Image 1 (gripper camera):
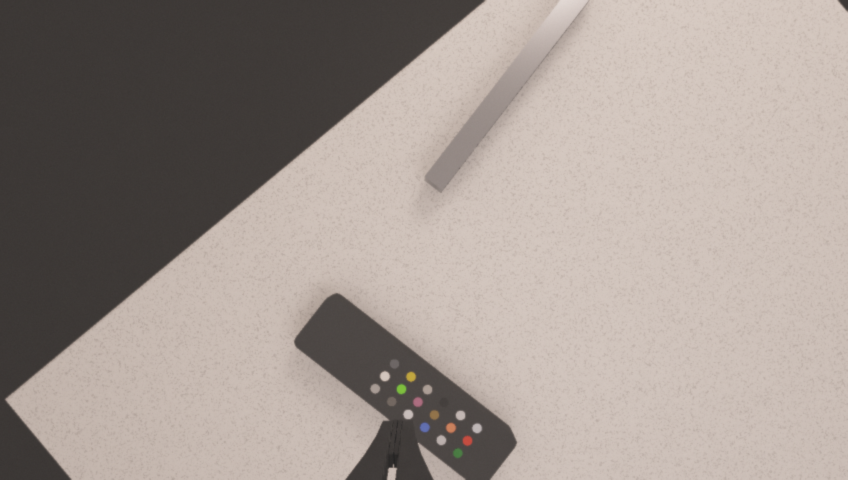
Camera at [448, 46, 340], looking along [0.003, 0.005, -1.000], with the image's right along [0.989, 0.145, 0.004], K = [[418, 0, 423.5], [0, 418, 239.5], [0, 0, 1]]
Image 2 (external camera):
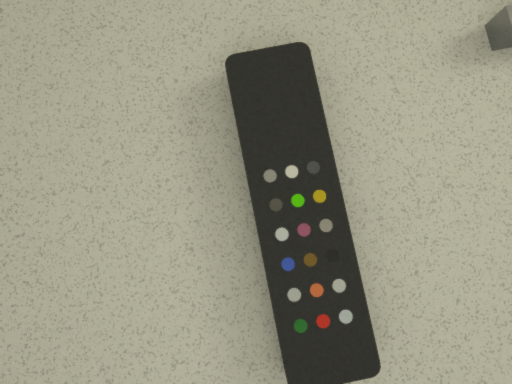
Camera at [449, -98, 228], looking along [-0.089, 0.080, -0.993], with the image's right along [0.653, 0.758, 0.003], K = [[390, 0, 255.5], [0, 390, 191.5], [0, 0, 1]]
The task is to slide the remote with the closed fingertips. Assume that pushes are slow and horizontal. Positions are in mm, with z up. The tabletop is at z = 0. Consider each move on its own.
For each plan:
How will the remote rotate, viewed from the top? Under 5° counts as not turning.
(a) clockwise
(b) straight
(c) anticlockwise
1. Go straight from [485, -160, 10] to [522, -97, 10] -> c
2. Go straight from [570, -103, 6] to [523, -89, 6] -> b
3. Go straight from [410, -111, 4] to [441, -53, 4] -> a
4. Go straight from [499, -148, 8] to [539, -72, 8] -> c
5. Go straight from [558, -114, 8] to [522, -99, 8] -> b
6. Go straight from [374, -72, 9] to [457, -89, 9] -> b
